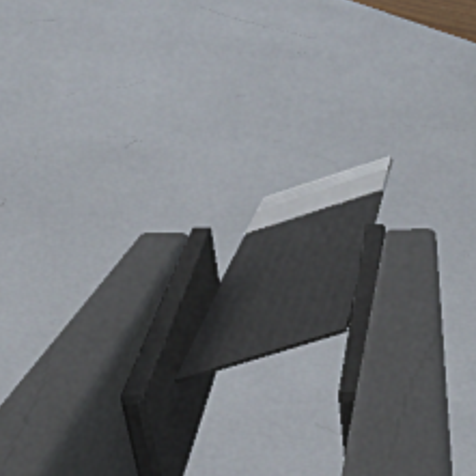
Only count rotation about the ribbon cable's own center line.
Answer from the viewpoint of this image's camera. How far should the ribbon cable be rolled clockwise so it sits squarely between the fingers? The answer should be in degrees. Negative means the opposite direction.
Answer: 18
